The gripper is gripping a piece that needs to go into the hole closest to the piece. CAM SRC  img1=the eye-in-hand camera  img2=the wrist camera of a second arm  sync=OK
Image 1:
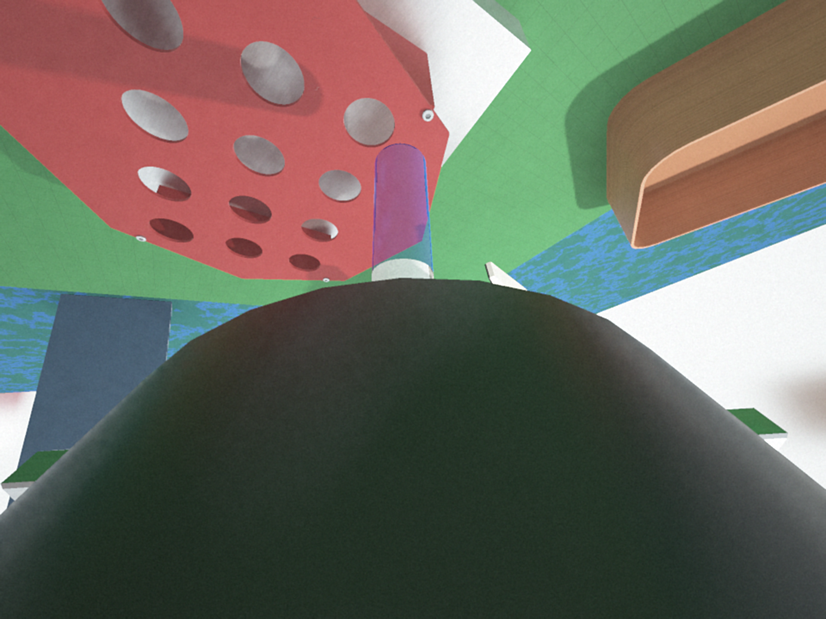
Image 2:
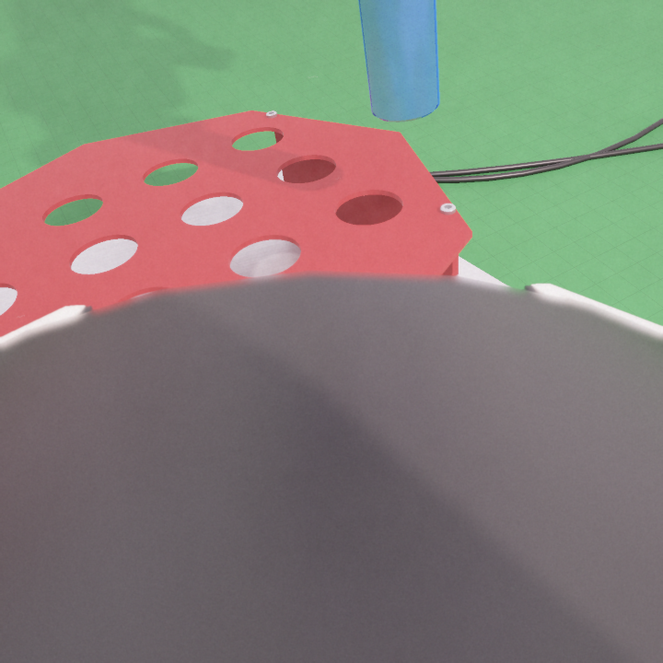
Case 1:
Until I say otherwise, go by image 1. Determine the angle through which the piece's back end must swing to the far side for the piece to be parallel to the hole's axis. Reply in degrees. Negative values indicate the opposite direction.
-2
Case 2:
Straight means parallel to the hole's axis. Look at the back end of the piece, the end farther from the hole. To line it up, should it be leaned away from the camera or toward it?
Toward it
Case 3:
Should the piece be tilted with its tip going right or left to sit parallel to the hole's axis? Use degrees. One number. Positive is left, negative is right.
1
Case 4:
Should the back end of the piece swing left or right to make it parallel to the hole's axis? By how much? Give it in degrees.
1° right
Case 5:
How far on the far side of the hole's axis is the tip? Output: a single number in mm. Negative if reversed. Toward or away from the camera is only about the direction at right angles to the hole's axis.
-5.6
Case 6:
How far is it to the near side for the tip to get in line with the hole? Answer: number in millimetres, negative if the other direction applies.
-5.6
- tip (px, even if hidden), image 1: (400, 164)
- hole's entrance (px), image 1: (369, 124)
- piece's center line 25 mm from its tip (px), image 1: (401, 210)
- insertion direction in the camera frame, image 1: [-0.06, -0.90, 0.44]
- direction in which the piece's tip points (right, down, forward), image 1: [-0.03, -0.91, 0.41]
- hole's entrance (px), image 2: (368, 206)
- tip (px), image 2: (405, 108)
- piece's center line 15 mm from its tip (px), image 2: (401, 59)
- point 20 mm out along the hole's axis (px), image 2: (363, 154)
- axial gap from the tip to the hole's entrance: 34.4 mm
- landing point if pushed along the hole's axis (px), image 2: (409, 204)
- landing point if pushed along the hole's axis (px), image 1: (397, 113)
